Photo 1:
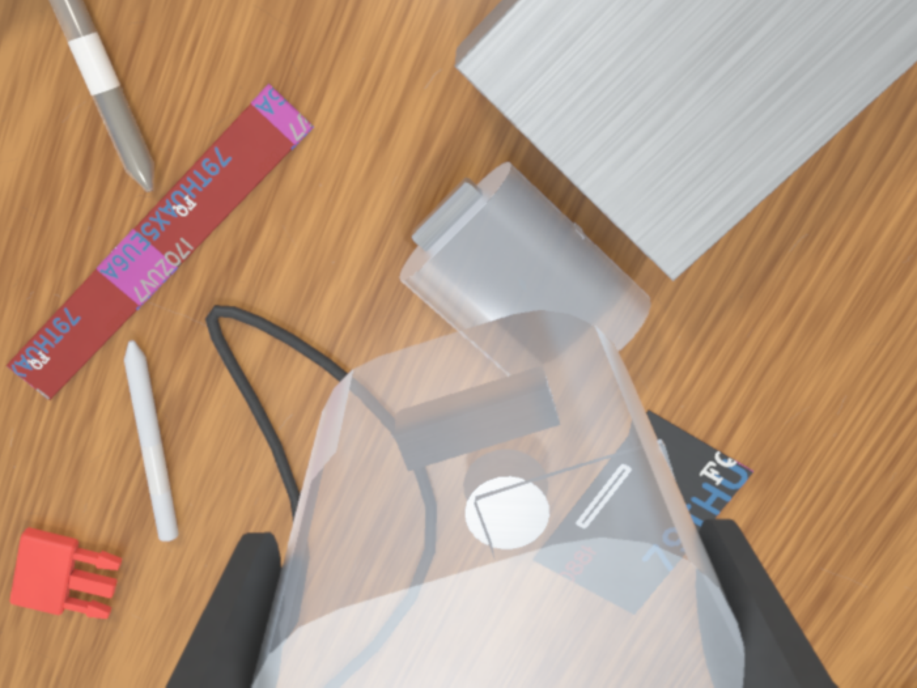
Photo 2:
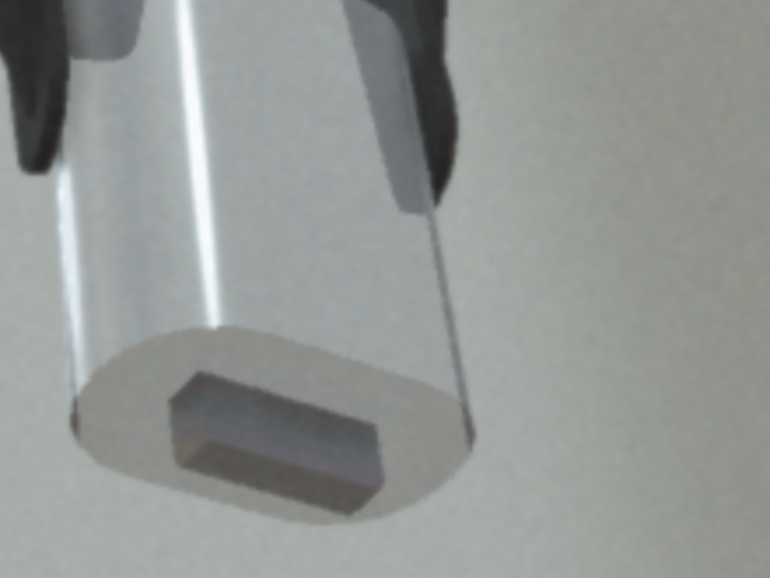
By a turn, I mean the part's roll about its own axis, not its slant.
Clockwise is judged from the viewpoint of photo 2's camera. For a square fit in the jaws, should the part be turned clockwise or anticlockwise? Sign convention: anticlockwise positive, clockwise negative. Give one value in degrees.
17
